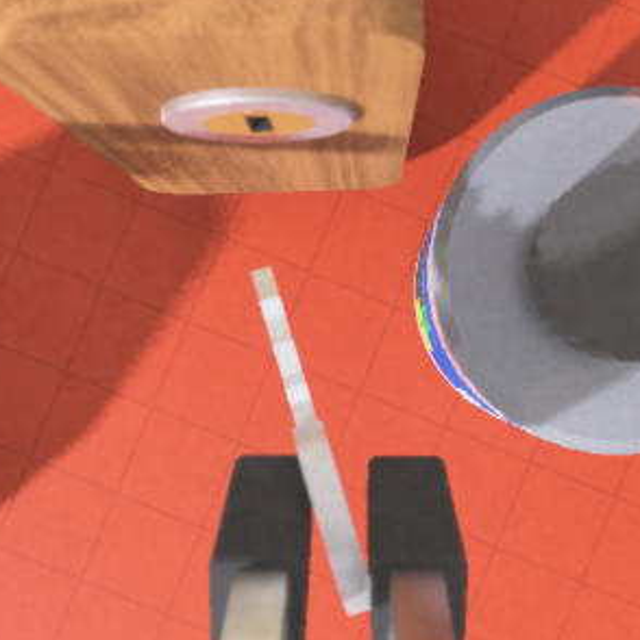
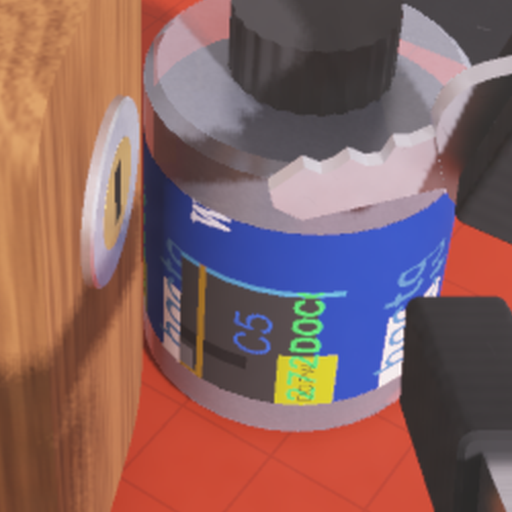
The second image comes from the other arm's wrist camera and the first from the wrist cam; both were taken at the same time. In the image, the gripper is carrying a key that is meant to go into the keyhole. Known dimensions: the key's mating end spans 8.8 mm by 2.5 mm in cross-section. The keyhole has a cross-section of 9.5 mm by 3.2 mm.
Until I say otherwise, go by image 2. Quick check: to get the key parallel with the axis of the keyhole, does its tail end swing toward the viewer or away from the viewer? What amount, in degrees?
Toward, 2 degrees
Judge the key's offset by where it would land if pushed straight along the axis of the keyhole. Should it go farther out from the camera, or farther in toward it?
Farther out from the camera, 3 mm.
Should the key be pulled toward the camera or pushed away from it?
pushed
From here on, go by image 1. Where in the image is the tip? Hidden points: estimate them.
(261, 272)
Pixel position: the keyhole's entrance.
(259, 123)
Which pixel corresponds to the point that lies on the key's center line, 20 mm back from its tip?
(306, 421)
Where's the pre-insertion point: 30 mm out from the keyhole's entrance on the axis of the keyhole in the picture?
(266, 354)
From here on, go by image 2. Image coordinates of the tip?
(270, 193)
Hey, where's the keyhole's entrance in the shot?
(117, 193)
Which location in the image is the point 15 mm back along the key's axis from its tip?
(388, 166)
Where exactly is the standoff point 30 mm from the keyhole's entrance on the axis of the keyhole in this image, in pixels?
(349, 228)
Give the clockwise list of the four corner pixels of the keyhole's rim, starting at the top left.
(120, 157), (121, 211), (115, 228), (114, 173)
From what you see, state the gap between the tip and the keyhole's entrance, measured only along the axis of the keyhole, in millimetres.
20 mm
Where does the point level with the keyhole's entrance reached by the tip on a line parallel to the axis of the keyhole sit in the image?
(117, 170)
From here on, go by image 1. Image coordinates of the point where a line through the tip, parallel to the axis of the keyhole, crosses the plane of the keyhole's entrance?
(257, 117)
